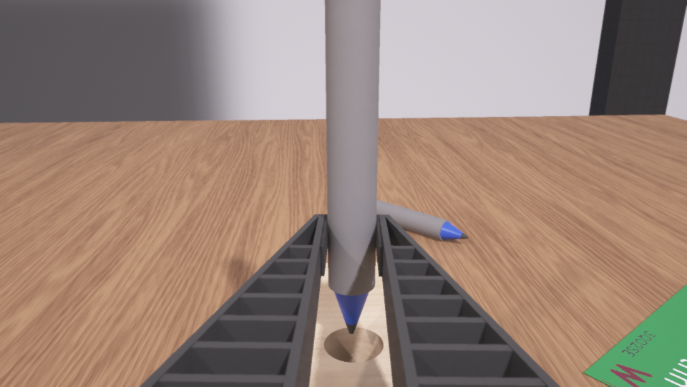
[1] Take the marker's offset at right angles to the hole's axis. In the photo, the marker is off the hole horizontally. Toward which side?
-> The left side
